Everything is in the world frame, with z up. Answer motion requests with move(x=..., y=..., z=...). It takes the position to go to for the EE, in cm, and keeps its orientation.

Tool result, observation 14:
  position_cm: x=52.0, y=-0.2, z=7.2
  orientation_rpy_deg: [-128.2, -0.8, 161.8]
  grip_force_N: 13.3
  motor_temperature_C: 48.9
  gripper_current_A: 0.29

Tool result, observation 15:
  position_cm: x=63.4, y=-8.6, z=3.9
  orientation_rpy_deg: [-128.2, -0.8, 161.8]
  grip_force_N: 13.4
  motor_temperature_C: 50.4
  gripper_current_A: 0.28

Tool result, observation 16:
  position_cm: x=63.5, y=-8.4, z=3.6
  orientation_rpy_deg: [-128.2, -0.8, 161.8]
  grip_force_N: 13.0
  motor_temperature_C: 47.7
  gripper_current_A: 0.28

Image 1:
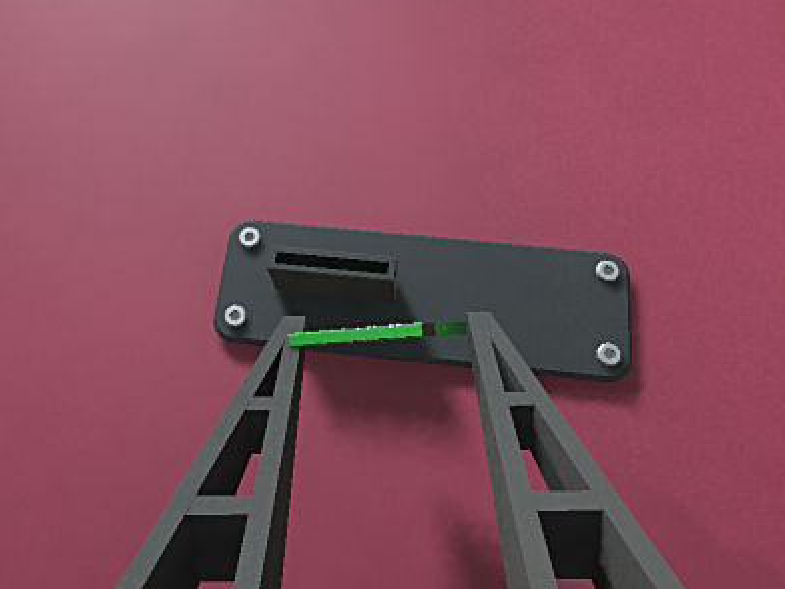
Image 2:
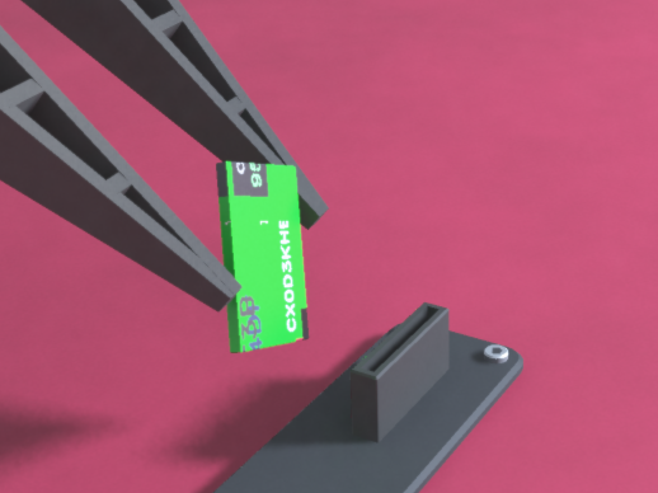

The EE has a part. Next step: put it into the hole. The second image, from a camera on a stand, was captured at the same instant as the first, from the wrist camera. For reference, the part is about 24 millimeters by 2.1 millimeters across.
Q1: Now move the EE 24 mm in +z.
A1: move(x=63.5, y=-8.4, z=6.0)
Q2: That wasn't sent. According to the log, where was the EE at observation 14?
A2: x=52.0, y=-0.2, z=7.2
